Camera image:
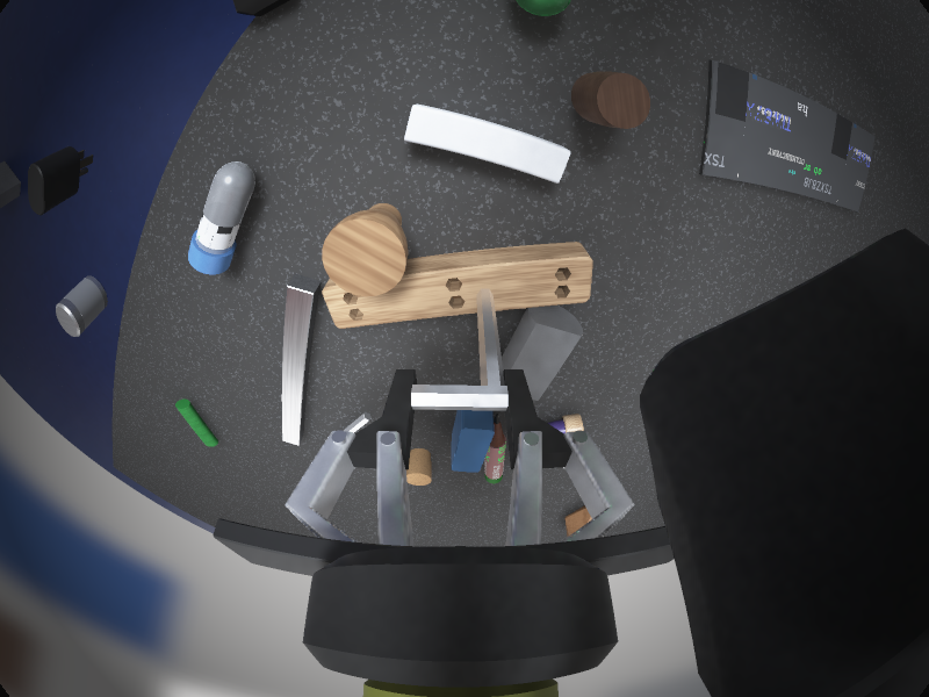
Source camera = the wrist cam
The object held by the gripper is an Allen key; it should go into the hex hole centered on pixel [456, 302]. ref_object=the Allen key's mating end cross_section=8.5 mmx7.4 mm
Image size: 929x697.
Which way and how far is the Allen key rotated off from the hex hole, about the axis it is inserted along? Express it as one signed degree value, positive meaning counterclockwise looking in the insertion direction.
-8°

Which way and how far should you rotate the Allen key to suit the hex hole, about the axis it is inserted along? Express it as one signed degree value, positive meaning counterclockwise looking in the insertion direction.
+8°

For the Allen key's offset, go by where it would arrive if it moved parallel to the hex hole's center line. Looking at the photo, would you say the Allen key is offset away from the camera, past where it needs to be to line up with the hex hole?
No

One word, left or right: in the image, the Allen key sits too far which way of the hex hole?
right

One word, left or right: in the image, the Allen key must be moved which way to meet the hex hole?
left

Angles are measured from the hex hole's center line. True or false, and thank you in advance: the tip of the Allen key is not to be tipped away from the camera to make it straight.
True

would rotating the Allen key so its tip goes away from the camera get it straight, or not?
no
